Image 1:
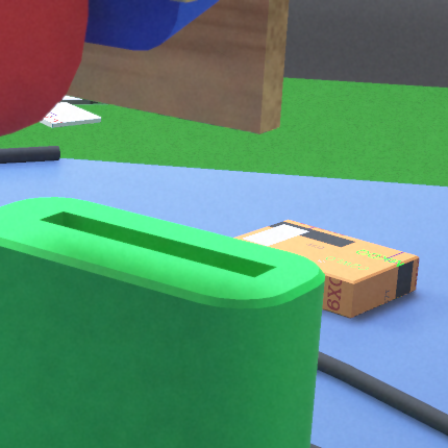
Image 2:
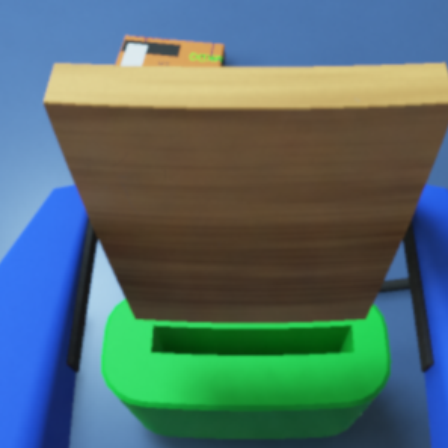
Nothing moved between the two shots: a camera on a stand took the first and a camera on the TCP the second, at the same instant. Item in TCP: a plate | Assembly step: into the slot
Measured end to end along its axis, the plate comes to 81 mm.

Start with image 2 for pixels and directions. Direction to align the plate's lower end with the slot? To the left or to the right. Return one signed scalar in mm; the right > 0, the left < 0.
1
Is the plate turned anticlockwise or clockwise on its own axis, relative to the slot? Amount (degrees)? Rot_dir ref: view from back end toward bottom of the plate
0°
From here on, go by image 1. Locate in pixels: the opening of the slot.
[152, 242]
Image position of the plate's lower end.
[155, 108]
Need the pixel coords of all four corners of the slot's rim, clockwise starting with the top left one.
[38, 219], [63, 211], [277, 266], [254, 277]
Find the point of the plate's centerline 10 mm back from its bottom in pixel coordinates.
[157, 57]
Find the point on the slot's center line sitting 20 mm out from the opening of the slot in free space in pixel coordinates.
[156, 145]
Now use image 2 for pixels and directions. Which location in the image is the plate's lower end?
[250, 310]
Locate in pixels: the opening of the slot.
[252, 341]
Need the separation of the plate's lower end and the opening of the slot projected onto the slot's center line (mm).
27 mm
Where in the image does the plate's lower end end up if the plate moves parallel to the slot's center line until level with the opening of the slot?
[250, 342]
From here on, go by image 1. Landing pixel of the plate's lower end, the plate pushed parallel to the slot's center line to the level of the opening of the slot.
[149, 242]
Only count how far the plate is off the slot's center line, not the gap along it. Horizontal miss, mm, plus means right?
-1 mm
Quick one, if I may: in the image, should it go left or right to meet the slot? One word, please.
right
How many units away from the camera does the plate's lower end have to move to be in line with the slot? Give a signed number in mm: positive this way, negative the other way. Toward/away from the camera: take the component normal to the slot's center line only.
0
